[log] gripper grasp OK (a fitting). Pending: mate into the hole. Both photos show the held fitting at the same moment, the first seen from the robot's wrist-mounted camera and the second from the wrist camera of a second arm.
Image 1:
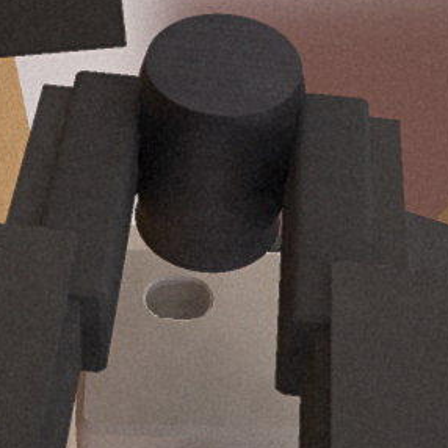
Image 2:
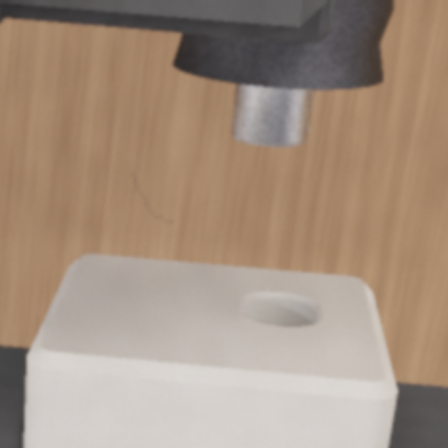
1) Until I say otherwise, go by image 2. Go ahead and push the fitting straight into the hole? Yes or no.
No. Turn the fitting 5.8° counterclockwise, as seen from its tail end. Shift the fitting 3 mm right and 3 mm away from the camera. Then push it straight in.
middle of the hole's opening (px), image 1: (178, 297)
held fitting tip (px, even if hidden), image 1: (204, 243)
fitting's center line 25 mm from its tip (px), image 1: (220, 89)
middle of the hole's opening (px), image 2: (280, 308)
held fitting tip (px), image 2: (269, 136)
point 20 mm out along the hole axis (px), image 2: (310, 67)
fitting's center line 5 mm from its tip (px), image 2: (277, 71)
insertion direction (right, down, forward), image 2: [-0.05, 0.90, 0.43]
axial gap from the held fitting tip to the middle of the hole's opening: 15 mm
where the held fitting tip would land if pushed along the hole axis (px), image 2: (249, 315)
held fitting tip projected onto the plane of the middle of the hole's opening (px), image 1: (196, 314)
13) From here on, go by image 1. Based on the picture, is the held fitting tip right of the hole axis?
yes
